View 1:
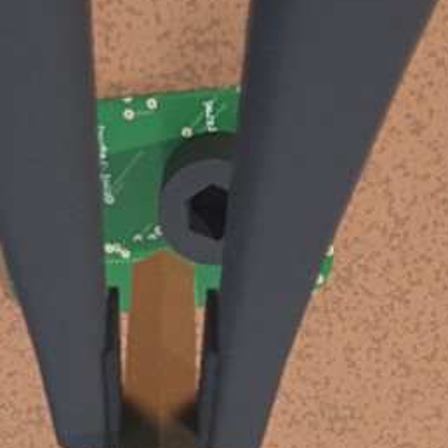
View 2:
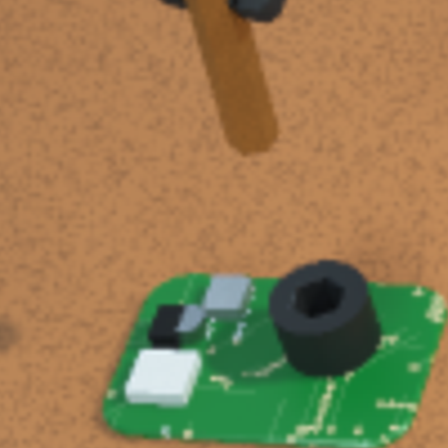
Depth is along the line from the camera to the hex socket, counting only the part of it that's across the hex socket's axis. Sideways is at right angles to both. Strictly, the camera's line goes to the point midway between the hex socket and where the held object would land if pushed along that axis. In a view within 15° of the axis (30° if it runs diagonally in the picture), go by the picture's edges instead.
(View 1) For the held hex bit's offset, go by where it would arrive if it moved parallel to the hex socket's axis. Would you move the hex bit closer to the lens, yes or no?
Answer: No
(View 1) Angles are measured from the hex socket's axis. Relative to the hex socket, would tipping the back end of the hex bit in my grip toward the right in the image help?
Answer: No
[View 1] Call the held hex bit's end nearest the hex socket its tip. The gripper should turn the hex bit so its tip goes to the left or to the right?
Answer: So the tip goes to the right.
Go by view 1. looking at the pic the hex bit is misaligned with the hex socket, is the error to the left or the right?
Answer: to the left
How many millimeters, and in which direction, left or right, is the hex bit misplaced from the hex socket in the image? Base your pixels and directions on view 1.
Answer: 6.4 mm, left
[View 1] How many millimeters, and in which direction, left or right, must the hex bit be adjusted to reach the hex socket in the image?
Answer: 6.4 mm, right
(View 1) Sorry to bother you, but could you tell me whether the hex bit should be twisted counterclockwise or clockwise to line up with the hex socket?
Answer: Counterclockwise
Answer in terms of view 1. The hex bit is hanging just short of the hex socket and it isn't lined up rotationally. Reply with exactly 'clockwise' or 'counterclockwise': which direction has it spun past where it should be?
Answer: clockwise
